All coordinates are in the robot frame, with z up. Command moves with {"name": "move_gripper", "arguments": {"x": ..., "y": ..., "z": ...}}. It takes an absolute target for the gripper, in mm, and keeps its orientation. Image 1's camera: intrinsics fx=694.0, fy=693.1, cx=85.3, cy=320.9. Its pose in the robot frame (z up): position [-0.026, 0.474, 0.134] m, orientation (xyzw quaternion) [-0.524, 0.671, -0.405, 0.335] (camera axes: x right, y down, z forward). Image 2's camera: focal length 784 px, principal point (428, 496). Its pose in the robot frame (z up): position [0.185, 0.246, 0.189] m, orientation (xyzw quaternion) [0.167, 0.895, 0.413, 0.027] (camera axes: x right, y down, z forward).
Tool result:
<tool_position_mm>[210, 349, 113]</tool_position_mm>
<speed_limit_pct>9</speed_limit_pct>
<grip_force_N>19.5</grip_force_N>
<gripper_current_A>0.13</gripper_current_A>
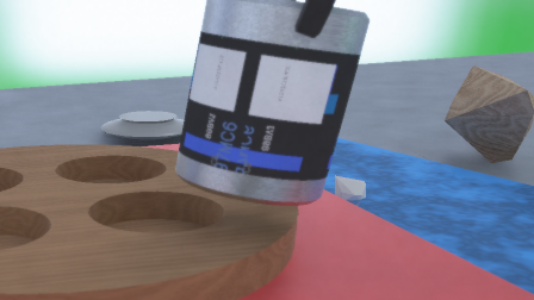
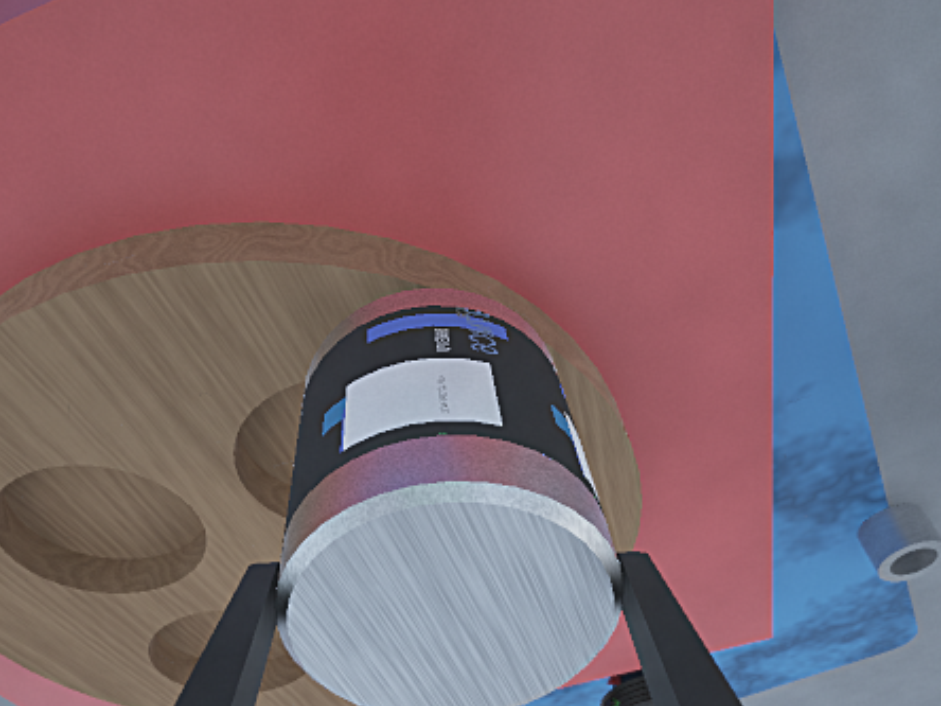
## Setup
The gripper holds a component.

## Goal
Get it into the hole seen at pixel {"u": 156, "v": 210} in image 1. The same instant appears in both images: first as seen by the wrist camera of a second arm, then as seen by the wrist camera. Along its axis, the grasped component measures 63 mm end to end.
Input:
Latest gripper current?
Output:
0.13 A
